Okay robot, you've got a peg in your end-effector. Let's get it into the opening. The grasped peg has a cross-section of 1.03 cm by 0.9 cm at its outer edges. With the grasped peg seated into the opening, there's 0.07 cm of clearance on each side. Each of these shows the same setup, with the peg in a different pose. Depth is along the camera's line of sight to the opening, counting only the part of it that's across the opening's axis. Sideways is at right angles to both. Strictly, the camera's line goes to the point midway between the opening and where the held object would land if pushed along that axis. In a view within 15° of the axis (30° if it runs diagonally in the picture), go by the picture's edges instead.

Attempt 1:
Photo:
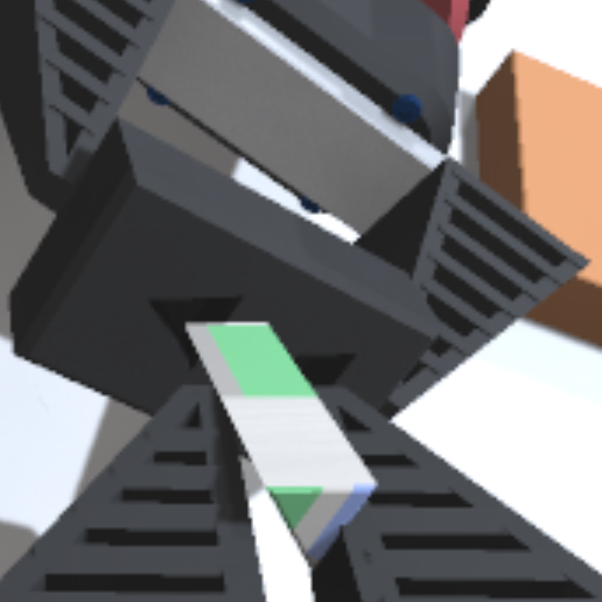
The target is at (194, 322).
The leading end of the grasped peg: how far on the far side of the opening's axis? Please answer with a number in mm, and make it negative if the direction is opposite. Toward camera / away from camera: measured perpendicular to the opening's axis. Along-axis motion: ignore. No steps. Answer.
-1.9
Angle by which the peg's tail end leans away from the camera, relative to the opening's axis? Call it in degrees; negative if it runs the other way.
-10
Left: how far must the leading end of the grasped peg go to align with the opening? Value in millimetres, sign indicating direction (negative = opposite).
+2.5

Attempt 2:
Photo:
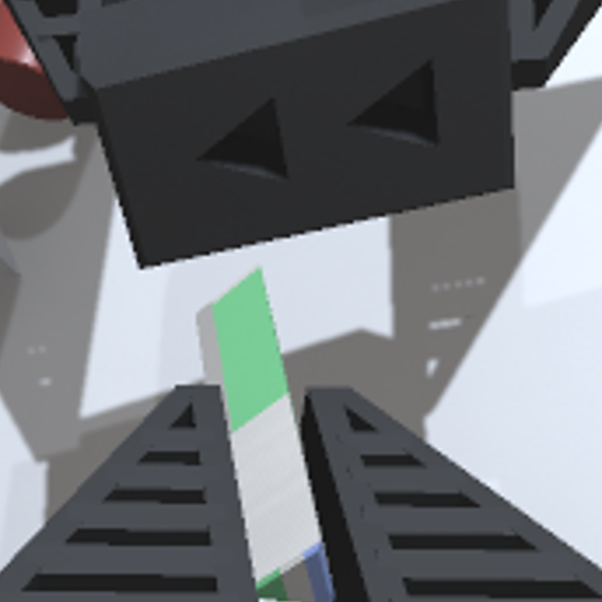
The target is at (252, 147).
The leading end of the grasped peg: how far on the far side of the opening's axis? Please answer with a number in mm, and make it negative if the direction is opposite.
+9.4
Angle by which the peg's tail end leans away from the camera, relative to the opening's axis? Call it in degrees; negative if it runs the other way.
-2
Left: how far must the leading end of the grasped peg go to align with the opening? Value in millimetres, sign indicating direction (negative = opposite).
-4.1

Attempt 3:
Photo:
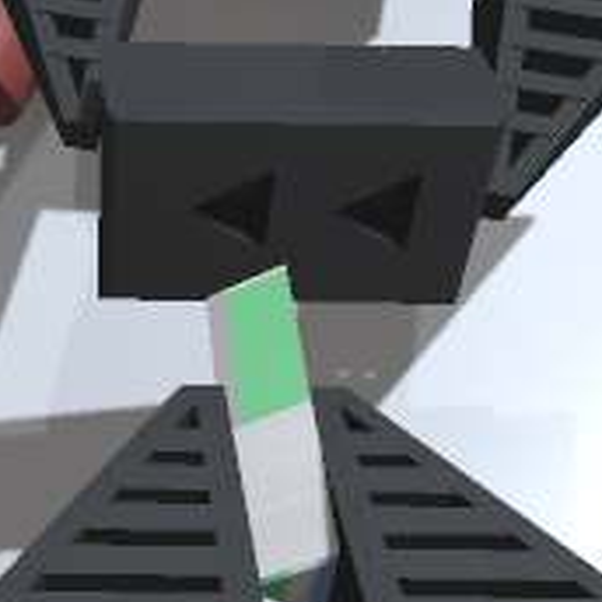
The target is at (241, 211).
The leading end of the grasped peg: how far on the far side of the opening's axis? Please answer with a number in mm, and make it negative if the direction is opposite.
0.0
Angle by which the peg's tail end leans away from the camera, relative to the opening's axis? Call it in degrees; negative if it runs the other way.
0
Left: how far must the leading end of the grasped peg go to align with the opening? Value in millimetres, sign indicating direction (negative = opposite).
0.0
